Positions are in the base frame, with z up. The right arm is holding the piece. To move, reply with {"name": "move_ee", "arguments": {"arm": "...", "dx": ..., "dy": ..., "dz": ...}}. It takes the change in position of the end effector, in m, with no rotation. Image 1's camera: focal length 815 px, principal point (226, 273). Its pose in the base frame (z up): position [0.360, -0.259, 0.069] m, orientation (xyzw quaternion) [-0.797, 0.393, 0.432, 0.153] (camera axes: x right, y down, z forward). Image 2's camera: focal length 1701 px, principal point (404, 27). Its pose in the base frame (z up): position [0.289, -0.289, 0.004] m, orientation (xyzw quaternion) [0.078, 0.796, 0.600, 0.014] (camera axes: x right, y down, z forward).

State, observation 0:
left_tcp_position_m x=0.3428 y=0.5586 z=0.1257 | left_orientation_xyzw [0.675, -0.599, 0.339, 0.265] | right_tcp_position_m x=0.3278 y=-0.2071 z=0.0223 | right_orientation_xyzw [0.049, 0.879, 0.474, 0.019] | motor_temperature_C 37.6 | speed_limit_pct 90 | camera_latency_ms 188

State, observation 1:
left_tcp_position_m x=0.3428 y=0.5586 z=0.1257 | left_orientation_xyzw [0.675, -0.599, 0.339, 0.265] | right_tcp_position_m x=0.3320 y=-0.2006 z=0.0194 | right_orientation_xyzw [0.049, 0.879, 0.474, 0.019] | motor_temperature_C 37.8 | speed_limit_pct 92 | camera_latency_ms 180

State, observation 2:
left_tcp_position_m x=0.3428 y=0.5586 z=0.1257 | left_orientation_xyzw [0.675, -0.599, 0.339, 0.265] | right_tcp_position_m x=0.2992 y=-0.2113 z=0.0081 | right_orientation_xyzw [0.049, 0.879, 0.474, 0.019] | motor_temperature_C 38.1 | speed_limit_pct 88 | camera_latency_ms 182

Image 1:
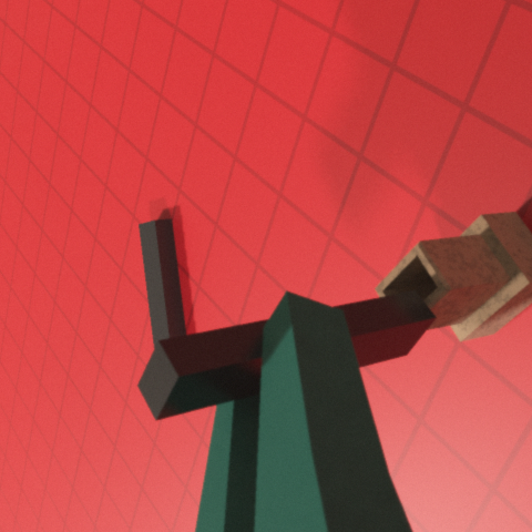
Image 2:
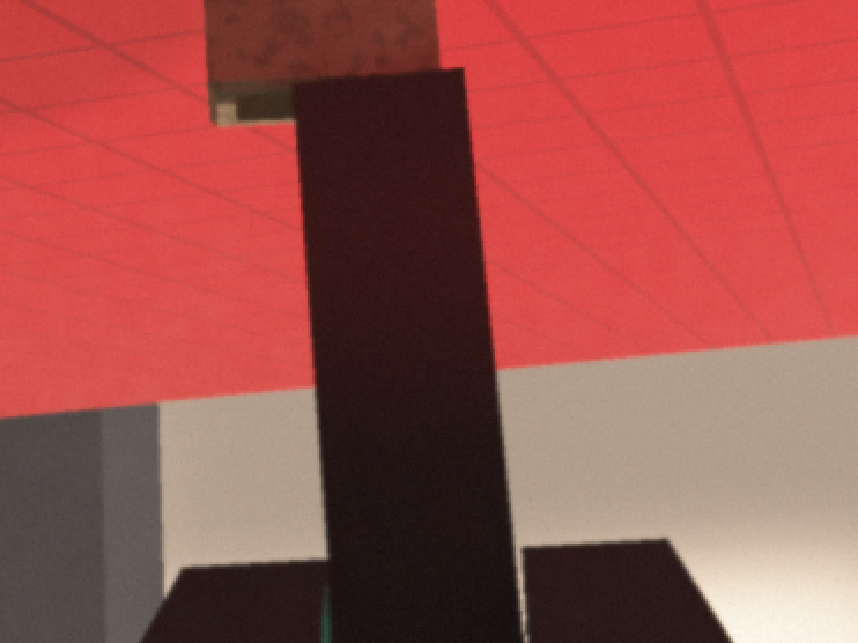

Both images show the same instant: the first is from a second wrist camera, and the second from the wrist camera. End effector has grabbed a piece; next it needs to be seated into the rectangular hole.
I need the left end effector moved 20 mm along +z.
{"name": "move_ee", "arguments": {"arm": "left", "dx": 0.0000, "dy": 0.0000, "dz": 0.0200}}
